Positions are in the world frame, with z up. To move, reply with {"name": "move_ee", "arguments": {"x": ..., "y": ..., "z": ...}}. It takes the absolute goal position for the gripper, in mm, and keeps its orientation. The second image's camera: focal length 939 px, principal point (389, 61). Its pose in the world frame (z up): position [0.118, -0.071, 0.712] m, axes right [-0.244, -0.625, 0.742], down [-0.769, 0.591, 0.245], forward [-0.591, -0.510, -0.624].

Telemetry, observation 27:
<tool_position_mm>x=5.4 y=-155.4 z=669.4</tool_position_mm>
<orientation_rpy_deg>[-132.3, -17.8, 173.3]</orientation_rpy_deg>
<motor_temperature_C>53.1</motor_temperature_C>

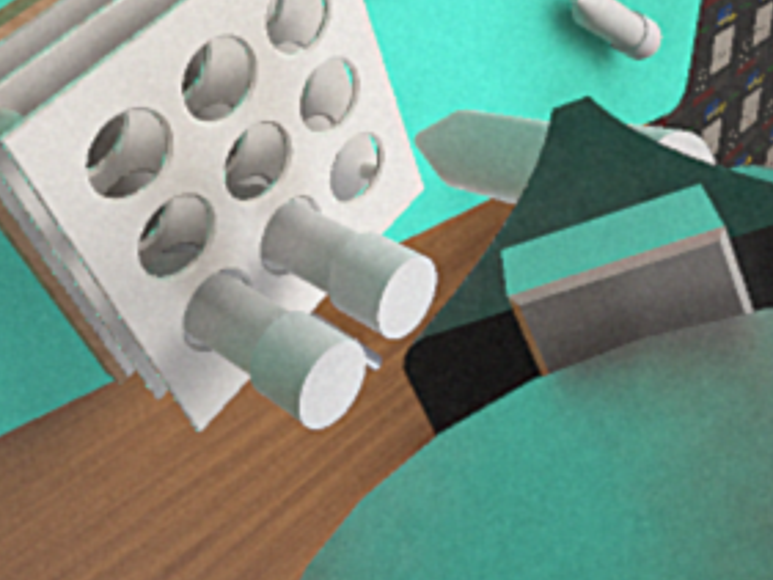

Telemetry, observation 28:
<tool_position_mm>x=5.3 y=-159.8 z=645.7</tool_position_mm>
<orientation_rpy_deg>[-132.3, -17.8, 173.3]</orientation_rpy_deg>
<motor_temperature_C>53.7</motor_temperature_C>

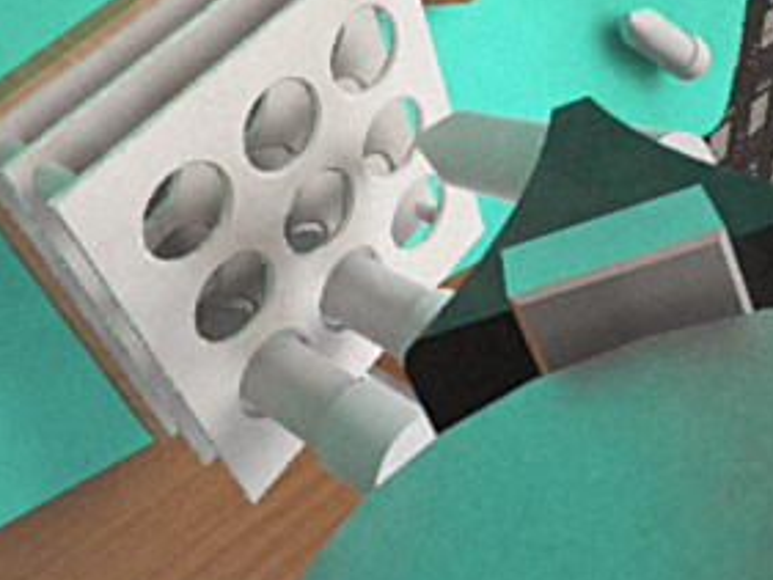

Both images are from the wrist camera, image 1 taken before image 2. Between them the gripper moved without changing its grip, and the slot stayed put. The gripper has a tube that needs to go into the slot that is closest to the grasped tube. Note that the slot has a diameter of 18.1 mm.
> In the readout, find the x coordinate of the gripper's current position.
5.3 mm
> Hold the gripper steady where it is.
{"name": "move_ee", "arguments": {"x": 5.3, "y": -159.8, "z": 645.7}}
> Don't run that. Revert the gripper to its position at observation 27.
{"name": "move_ee", "arguments": {"x": 5.4, "y": -155.4, "z": 669.4}}
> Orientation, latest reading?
[-132.3, -17.8, 173.3]
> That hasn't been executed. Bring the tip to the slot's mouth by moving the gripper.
{"name": "move_ee", "arguments": {"x": 0.5, "y": -160.9, "z": 635.8}}
